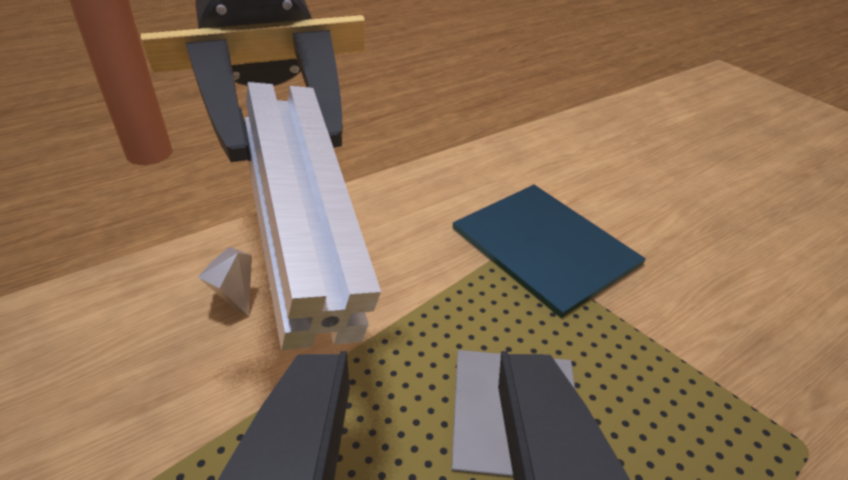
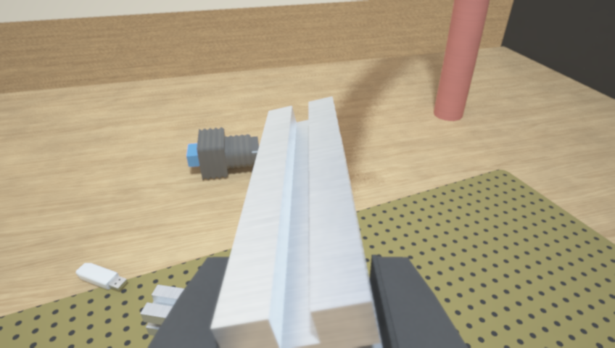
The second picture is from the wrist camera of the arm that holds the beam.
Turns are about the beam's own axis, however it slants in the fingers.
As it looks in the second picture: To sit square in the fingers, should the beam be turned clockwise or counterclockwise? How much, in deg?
Clockwise, 13.3 deg
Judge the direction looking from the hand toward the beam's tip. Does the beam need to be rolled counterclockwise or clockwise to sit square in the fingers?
Clockwise
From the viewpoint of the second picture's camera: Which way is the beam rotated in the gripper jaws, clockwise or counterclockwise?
Counterclockwise
